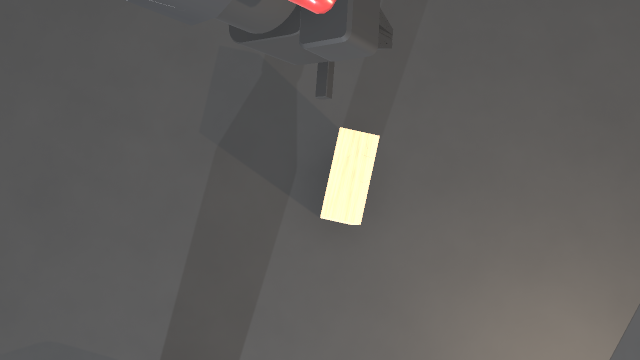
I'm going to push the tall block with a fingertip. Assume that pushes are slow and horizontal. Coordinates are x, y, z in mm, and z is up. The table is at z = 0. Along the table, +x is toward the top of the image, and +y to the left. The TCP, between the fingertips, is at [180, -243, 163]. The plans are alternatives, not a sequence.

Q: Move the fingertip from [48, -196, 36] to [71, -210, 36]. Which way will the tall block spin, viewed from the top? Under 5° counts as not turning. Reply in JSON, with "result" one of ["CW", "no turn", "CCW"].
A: {"result": "no turn"}

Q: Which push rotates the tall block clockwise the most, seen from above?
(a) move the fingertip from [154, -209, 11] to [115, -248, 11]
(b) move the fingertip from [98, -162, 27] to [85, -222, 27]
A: (a)
